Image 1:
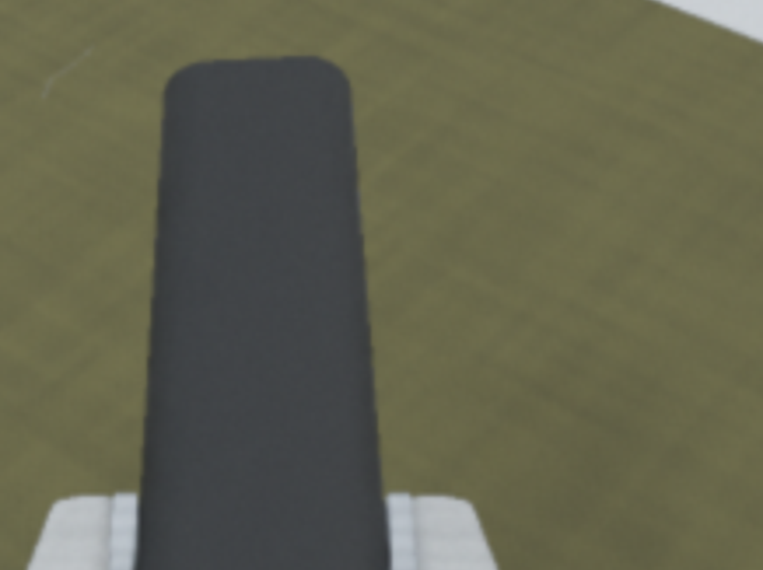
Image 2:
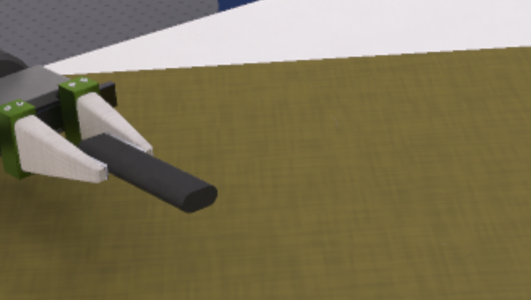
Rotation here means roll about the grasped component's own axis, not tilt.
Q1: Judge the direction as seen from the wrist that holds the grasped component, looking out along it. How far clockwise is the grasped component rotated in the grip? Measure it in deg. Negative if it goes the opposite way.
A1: -3.2
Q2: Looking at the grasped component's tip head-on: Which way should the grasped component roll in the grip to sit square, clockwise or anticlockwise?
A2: Anticlockwise
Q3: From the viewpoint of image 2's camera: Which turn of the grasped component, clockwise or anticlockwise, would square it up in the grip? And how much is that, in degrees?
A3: 3.2° anticlockwise
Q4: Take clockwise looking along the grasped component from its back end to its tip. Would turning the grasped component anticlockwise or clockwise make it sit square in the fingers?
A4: Clockwise
